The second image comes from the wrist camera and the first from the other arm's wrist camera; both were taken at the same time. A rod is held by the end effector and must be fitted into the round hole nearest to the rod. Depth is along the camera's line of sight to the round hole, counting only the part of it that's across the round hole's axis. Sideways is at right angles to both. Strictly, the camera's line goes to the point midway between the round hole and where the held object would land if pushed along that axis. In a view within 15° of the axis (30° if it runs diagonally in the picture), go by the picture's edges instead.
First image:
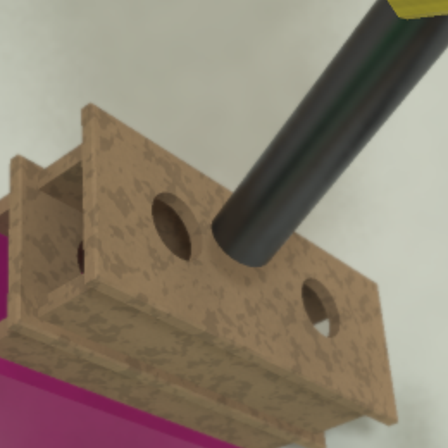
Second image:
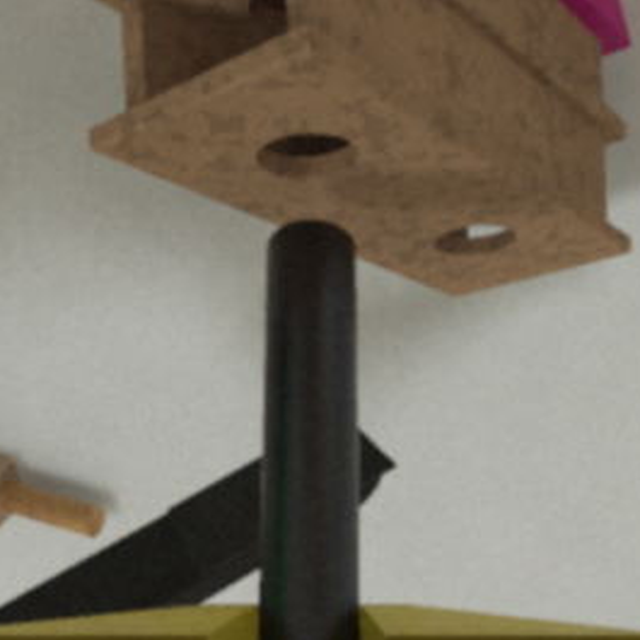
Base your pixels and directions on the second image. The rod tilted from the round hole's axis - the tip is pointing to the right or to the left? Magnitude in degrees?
Right, 2 degrees
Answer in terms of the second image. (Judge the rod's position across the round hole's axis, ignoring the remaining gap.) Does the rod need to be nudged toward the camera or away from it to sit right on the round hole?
Toward it
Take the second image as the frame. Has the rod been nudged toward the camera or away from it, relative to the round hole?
Away from it
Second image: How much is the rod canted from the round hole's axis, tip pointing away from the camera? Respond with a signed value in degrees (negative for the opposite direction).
+20
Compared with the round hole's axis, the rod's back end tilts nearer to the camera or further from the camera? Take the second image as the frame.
Nearer
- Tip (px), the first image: [241, 239]
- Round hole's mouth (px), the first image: [177, 226]
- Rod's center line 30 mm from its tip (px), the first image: [362, 86]
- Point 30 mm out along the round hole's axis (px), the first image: [343, 131]
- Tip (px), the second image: [311, 250]
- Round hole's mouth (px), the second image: [307, 156]
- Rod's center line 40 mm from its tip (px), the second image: [309, 577]
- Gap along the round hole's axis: 8 mm
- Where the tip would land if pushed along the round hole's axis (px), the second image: [308, 180]
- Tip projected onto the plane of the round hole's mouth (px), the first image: [202, 261]
